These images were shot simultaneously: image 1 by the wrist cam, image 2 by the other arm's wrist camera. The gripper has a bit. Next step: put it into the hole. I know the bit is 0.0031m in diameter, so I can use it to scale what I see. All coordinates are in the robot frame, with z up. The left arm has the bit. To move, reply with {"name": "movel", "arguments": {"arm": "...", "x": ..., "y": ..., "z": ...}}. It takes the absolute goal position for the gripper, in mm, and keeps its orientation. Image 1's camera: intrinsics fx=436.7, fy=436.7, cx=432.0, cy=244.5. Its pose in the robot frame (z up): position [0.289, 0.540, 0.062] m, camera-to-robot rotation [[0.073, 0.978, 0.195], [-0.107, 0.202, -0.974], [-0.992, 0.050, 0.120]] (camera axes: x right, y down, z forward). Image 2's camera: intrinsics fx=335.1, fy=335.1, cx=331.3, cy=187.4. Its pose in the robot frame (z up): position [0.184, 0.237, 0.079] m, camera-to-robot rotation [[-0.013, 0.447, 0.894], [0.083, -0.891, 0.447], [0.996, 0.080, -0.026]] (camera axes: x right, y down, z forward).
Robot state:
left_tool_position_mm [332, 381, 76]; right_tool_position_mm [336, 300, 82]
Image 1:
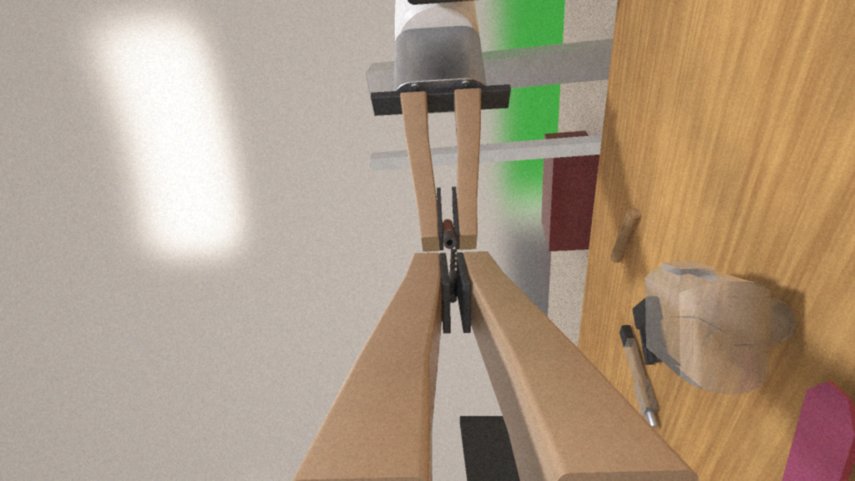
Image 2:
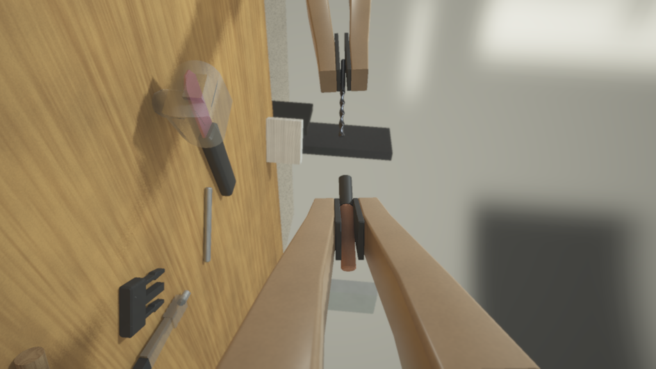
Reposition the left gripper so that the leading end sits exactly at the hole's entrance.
{"name": "movel", "arguments": {"arm": "left", "x": 333, "y": 357, "z": 80}}
